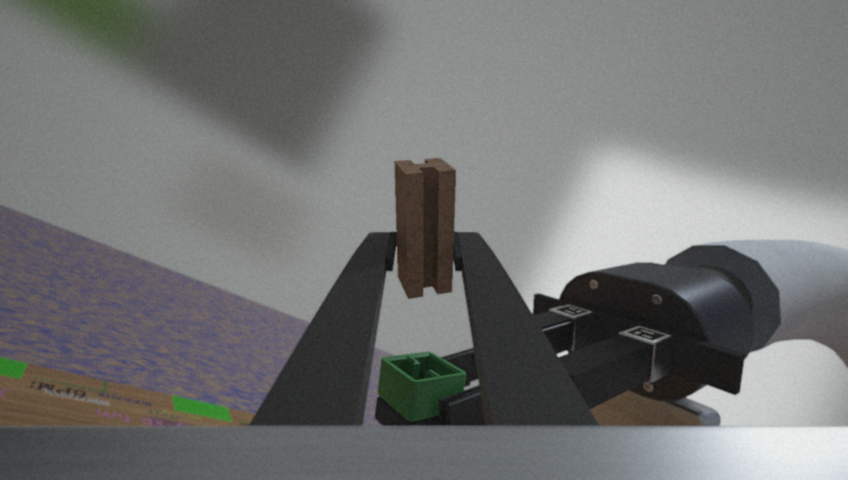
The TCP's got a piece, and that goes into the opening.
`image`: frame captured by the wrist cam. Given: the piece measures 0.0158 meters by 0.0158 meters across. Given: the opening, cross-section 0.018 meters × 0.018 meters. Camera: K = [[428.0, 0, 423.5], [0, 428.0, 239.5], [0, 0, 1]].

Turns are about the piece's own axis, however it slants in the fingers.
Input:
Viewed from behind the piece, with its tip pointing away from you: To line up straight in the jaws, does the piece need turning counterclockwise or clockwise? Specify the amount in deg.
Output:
clockwise, 16°
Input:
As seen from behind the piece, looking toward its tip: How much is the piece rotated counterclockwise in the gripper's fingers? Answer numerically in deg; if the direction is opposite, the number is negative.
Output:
16
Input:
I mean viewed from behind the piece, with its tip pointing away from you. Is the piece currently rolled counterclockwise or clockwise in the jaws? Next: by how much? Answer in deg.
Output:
counterclockwise, 16°
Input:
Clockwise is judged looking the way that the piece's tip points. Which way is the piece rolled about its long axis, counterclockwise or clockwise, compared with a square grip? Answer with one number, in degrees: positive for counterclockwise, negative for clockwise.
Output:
16
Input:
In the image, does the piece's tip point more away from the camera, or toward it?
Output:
away
